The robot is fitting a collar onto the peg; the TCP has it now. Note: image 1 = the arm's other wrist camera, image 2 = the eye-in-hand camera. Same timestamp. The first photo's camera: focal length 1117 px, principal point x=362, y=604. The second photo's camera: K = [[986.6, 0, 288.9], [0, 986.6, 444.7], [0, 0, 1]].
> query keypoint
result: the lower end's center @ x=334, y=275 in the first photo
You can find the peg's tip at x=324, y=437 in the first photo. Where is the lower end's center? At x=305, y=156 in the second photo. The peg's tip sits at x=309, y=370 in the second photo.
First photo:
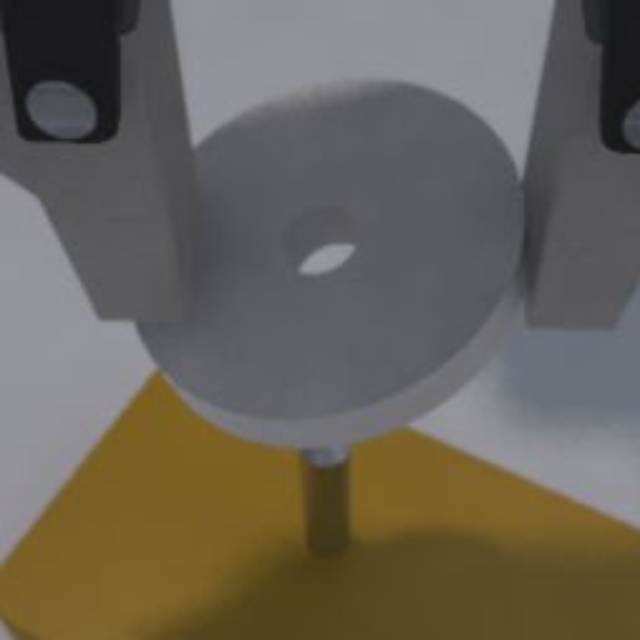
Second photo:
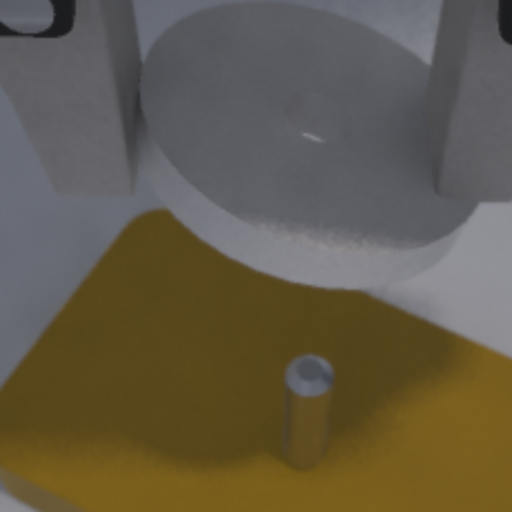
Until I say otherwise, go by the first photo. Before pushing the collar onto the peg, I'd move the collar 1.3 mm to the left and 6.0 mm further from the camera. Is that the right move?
Not yet. Tilt the collar's rear end 14 degrees to the right and 6 degrees further from the camera, pivoting on its lower end. Then make that move, and push it straight on.
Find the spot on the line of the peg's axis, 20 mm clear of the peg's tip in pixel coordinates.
x=321, y=323
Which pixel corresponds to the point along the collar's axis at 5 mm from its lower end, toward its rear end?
x=319, y=240
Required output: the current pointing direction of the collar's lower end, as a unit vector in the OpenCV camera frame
[0.23, 0.35, 0.91]
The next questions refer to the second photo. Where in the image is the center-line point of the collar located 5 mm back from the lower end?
x=319, y=118
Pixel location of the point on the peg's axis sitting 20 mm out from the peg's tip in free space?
x=315, y=279
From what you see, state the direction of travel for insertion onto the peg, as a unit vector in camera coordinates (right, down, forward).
[-0.01, 0.44, 0.90]
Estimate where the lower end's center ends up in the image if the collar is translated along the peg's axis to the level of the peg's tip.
x=298, y=331
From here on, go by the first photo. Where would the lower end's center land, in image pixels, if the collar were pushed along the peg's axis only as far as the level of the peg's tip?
x=336, y=478
